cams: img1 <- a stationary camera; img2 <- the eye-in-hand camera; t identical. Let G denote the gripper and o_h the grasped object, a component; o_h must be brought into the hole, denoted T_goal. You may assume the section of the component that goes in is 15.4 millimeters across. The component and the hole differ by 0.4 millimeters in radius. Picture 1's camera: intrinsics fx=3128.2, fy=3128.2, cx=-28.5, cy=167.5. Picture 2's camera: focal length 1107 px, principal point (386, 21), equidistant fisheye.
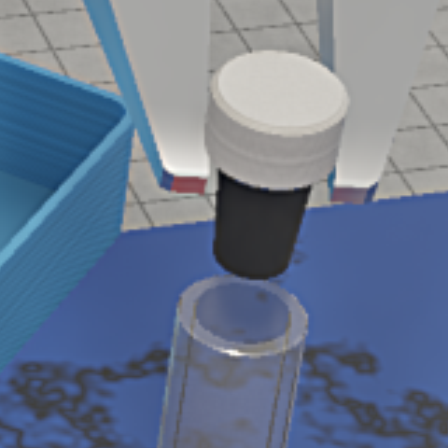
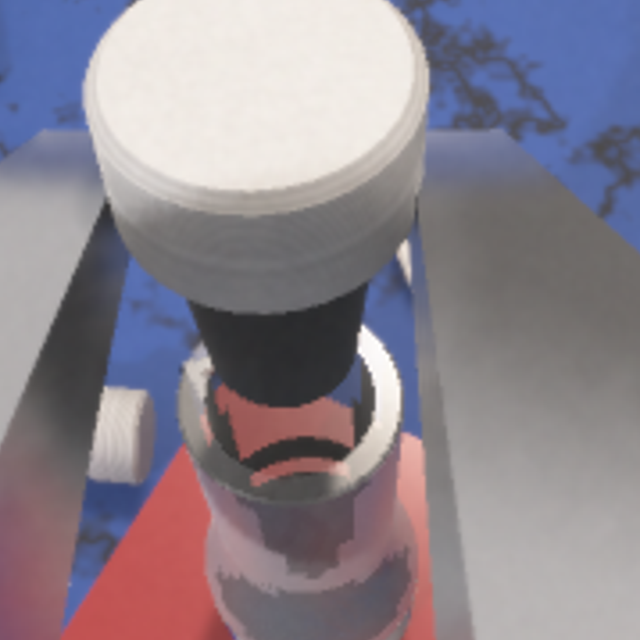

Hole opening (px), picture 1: (242, 313)
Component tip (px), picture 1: (251, 254)
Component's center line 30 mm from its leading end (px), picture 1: (276, 108)
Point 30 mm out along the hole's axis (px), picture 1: (266, 165)
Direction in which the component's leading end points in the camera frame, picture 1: [-0.08, 0.78, 0.62]
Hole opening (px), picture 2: (289, 398)
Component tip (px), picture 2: (283, 341)
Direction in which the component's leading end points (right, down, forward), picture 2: [-0.02, 0.72, 0.69]
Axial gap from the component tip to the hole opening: 12 mm
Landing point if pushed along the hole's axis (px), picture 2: (290, 398)
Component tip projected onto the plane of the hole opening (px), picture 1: (242, 313)
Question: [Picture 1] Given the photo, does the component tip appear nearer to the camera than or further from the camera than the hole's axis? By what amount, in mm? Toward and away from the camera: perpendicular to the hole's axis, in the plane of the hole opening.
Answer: 0 mm
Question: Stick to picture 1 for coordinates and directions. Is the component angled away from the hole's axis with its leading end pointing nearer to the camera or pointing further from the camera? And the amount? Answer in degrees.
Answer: Further, 3 deg
